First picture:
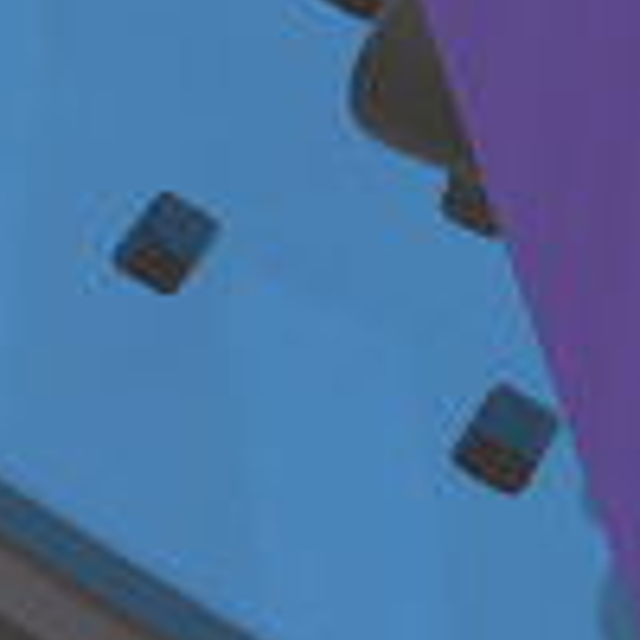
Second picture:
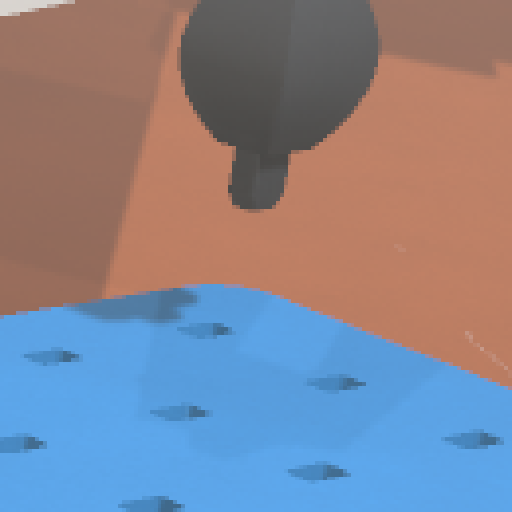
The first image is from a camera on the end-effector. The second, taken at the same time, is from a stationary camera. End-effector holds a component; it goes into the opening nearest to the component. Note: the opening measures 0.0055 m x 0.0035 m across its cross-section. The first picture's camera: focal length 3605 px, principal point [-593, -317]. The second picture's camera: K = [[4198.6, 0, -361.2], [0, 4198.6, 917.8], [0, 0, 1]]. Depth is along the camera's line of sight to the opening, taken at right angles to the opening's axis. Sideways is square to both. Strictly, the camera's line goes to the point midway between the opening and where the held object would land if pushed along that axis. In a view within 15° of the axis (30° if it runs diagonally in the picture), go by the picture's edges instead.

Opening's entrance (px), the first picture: [506, 440]
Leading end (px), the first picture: [485, 199]
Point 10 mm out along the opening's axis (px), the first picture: [557, 319]
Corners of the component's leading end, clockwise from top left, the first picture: [472, 156], [525, 178], [498, 242], [444, 220]
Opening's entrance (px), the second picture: [205, 330]
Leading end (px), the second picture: [253, 206]
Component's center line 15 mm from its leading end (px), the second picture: [280, 51]
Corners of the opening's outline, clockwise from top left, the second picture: [173, 328], [212, 321], [238, 331], [198, 338]
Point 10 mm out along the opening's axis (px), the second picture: [219, 231]
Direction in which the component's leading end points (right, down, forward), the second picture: [-0.11, 0.91, 0.41]
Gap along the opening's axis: 1.40 cm
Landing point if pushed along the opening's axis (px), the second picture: [233, 345]
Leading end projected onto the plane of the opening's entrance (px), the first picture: [419, 371]
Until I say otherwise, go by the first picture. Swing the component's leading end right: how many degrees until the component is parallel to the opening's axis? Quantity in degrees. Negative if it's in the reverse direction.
0
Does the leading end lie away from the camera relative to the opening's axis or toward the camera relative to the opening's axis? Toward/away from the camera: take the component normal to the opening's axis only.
Away
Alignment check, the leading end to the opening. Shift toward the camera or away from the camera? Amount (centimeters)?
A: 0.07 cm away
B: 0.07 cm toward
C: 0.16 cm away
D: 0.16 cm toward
D
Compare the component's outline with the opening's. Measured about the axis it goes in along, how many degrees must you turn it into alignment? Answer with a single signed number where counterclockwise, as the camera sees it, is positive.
-8 degrees
